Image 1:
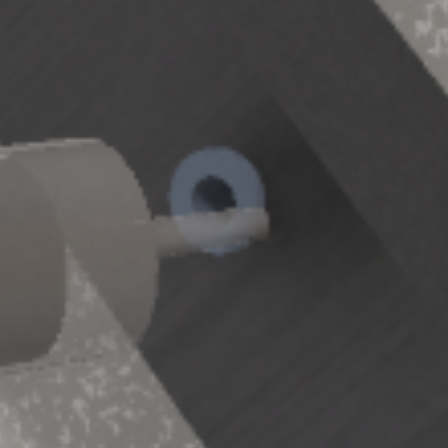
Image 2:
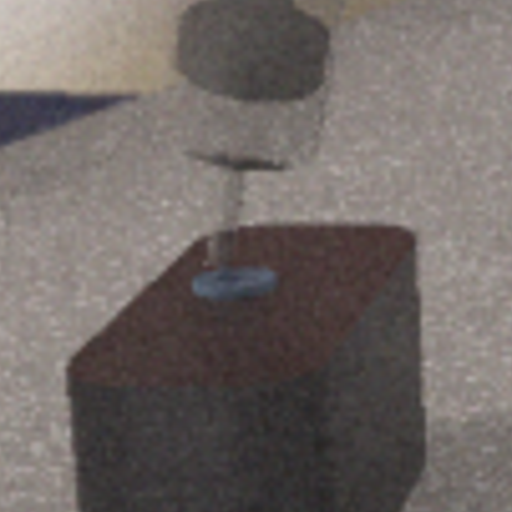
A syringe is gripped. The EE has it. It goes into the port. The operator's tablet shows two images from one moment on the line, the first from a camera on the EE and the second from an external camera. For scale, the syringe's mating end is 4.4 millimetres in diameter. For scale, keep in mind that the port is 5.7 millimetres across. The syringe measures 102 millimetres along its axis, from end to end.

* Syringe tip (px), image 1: (259, 223)
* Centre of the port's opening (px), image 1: (213, 201)
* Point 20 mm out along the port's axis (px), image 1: (105, 230)
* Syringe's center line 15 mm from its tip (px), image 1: (144, 240)
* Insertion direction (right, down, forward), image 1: [0.62, -0.14, 0.77]
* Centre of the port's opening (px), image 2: (234, 277)
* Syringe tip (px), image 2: (218, 263)
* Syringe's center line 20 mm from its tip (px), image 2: (237, 139)
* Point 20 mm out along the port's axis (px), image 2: (224, 137)
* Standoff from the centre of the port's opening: 1 mm
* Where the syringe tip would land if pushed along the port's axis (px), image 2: (218, 268)
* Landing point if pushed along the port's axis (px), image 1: (263, 222)

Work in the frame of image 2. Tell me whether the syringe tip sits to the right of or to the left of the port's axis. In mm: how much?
2 mm left

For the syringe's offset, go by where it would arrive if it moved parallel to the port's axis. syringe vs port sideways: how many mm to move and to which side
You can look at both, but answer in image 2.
2 mm, right

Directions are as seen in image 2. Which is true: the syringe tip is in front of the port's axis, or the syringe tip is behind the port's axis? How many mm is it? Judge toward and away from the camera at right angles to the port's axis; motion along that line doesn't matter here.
6 mm behind

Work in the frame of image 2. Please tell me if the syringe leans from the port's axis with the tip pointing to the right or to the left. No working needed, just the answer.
Left

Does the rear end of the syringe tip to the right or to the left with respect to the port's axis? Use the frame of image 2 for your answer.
Right

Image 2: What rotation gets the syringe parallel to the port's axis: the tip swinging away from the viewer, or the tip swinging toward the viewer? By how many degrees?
17° toward

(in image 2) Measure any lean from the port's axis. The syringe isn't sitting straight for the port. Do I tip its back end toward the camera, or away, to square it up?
Away
